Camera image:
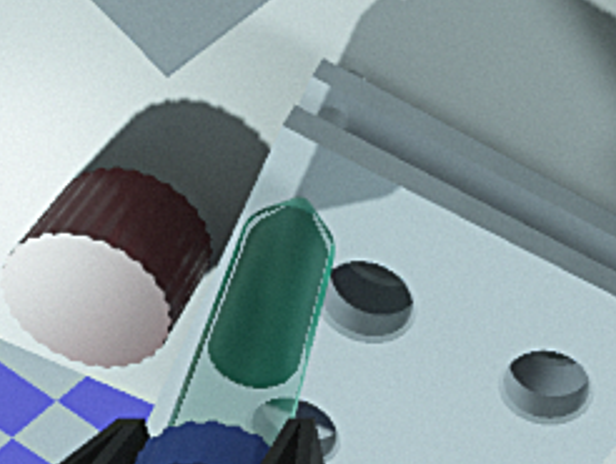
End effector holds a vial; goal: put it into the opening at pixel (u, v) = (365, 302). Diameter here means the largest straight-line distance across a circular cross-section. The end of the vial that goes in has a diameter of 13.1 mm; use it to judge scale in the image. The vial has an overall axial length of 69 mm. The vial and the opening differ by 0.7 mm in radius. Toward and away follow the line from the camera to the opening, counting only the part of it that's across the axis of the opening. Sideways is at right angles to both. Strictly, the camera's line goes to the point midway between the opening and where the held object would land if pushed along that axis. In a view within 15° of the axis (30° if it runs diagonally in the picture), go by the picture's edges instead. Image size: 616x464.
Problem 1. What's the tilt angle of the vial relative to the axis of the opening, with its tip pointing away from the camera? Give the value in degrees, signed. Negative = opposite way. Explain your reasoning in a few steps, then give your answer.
Tip at (300,206)
50 mm back along its center line: (236,409)
If it were straight, that would be at (191,417)
The difference has a component of 22.1 px closer to the camera
At about 6.11 px/mm, that's 22.1 / 6.11 = 3.6 mm
Its tail end leans asin(3.6 / 50) = 4° that way, so its tip points farther from the camera
So: 4

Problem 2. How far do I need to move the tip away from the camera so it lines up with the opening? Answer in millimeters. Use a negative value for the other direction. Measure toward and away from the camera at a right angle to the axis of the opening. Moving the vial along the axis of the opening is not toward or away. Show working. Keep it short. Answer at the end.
Tip at (300,206), opening at (365,302)
Gap along the axis ≈ 0.3 mm
Pushed straight in, it lands at (301,205)
Its miss has a component of 63.0 px closer to the camera
Scale that way ≈ 5.23 px/mm
Offset = 63.0 / 5.23 = 12.0 mm
So: 12.0

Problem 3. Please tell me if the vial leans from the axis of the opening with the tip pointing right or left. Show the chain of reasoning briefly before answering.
Tip at (300,206)
50 mm back along its center line: (236,409)
If it were straight, that would be at (191,417)
The difference has a component of 38.3 px right
At about 8.94 px/mm, that's 38.3 / 8.94 = 4.3 mm
Its tail end leans asin(4.3 / 50) = 5° that way, so its tip points left
So: Left

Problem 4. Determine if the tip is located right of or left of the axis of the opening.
Left

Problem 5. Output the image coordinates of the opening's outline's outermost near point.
(381,268)
